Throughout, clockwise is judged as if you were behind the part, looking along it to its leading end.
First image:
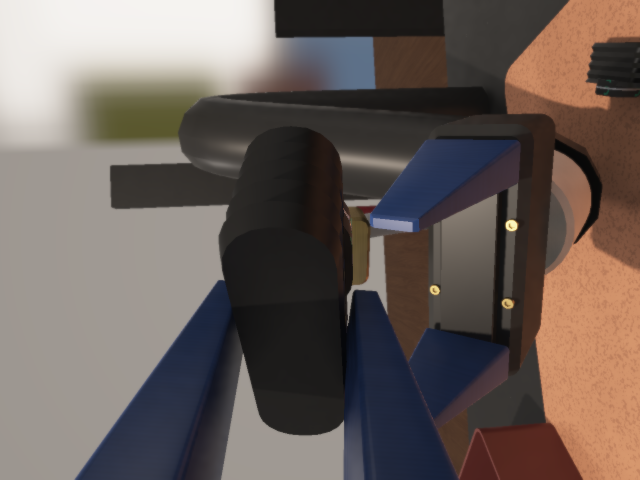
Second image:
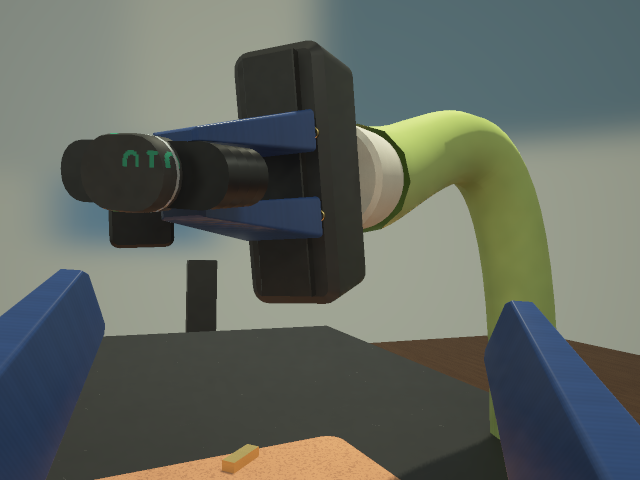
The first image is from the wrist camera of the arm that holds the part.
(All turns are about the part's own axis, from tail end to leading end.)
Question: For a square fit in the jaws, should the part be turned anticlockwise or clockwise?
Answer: Clockwise
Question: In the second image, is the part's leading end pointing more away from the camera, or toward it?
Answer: Toward
